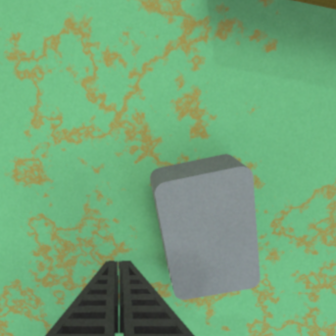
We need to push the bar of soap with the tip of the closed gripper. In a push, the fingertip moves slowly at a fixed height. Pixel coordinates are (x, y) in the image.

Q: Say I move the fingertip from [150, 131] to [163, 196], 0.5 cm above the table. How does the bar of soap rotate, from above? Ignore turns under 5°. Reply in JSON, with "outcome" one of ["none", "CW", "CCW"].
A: {"outcome": "CCW"}
